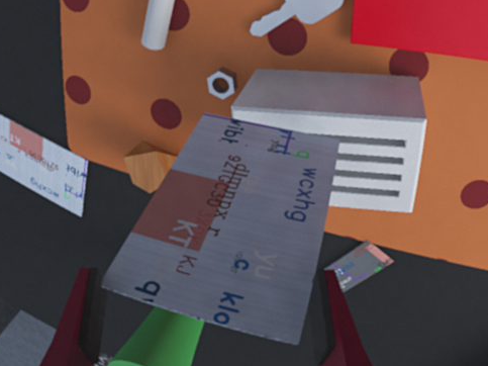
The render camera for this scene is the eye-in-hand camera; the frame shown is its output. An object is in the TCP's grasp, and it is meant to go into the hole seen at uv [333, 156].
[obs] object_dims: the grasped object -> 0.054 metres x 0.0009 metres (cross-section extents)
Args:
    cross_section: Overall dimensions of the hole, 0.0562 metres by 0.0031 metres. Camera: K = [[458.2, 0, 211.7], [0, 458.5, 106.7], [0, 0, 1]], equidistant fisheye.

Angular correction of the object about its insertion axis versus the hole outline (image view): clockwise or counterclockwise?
counterclockwise
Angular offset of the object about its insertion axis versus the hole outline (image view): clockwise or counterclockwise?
clockwise
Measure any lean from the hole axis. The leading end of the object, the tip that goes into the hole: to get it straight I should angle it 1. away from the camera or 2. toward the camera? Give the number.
1
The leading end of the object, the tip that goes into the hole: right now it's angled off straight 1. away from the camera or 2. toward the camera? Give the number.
2
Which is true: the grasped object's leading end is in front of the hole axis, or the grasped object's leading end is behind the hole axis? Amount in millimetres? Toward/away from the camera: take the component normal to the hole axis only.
in front, 6.9 mm
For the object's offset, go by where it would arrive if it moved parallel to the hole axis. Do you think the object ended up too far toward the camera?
Yes
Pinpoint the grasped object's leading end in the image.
[270, 126]
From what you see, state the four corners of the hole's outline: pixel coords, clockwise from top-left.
[265, 147], [404, 158], [403, 164], [265, 153]
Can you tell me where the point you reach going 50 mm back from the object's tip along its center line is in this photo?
[234, 219]
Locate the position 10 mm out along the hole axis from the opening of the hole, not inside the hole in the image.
[330, 170]
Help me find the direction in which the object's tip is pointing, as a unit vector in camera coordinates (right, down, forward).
[0.32, -0.53, 0.79]
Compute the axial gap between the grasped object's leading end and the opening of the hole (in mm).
4.6 mm
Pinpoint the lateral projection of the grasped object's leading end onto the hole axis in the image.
[332, 162]
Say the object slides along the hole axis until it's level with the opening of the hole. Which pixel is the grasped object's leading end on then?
[273, 121]
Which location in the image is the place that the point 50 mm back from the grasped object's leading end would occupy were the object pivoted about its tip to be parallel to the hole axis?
[233, 206]
